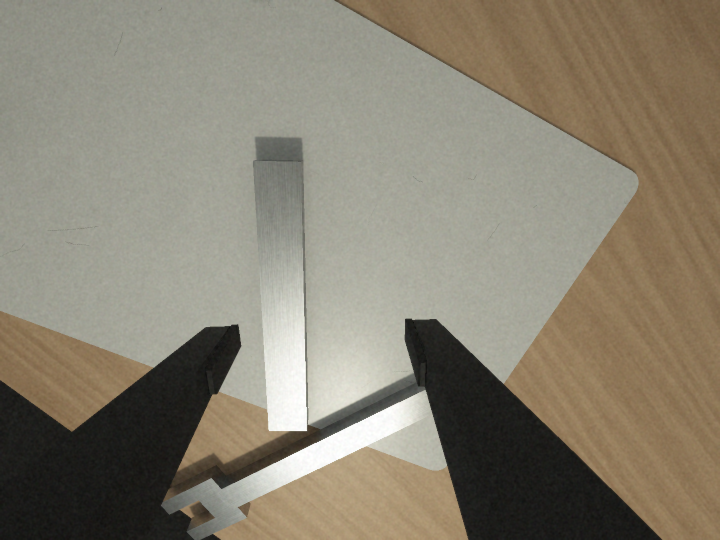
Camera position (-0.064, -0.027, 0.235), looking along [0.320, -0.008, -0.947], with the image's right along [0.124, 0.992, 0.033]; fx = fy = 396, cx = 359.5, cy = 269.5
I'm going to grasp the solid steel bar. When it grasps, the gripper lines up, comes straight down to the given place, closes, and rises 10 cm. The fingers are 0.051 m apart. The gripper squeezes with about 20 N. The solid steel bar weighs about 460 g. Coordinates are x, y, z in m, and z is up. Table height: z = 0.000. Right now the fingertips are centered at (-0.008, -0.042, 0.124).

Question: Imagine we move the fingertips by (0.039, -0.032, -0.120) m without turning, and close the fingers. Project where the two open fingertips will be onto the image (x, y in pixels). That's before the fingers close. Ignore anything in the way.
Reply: (252, 305) and (333, 303)

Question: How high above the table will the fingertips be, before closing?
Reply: 0.005 m

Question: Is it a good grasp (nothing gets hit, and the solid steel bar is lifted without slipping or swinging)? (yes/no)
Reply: yes

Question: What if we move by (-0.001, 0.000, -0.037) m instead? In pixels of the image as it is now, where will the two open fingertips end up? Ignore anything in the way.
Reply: (263, 288) and (391, 284)

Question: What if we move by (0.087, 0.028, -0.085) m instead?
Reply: (357, 391) and (443, 388)

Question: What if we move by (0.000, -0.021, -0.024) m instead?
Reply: (200, 310) and (339, 306)

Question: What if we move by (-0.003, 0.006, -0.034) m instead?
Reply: (274, 284) and (405, 280)

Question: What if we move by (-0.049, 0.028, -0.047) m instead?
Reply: (314, 154) and (447, 151)

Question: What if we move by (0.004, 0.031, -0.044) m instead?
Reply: (342, 283) and (463, 280)

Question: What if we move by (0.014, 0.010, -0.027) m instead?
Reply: (291, 330) and (423, 326)

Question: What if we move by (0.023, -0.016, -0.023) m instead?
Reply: (226, 364) and (359, 359)
